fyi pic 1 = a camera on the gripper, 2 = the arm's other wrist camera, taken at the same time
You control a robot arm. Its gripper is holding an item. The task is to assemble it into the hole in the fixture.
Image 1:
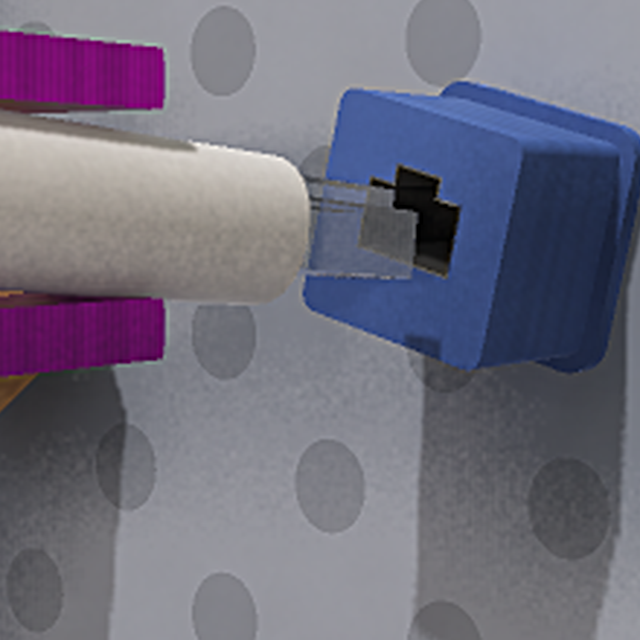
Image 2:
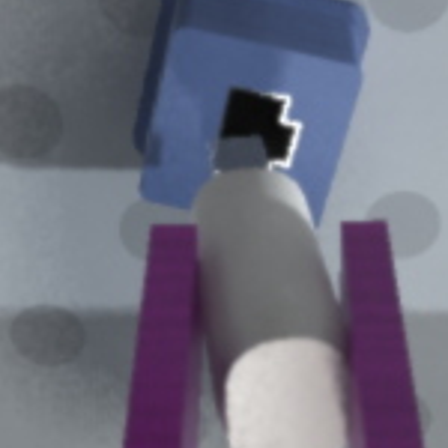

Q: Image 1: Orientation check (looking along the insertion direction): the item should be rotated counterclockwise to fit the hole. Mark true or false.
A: False
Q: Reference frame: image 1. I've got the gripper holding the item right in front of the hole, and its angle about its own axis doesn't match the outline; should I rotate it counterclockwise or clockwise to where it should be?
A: Rotate it 15° clockwise.
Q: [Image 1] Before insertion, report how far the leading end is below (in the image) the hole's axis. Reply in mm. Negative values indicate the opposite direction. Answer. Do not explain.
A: 1.8
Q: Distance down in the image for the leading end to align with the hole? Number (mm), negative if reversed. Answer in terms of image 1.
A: -1.8
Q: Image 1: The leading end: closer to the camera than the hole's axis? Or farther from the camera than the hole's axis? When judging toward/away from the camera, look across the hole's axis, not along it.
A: closer
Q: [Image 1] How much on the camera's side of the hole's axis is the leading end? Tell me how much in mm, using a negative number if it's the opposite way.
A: 2.5
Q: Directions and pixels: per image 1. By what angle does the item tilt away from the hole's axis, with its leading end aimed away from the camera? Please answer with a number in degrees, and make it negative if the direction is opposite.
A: -1
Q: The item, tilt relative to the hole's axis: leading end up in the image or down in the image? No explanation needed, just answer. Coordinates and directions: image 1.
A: down
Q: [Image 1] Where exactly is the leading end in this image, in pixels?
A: (372, 245)
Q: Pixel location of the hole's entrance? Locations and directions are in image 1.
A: (408, 226)
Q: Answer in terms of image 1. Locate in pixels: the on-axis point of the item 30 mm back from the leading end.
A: (83, 212)
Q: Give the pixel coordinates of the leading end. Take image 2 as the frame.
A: (235, 178)
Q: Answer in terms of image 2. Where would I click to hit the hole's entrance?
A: (248, 135)
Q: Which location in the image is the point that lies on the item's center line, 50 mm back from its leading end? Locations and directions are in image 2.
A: (289, 406)
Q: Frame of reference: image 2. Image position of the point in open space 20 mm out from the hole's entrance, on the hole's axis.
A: (248, 208)
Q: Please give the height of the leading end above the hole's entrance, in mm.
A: 7.3 mm
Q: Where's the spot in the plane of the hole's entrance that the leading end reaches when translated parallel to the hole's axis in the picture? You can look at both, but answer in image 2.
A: (236, 153)
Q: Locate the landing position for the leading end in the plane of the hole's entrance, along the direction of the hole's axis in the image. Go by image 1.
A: (427, 243)
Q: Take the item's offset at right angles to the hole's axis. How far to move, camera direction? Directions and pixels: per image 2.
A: 2.6 mm toward the camera.
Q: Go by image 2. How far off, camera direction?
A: 2.6 mm too far from the camera.
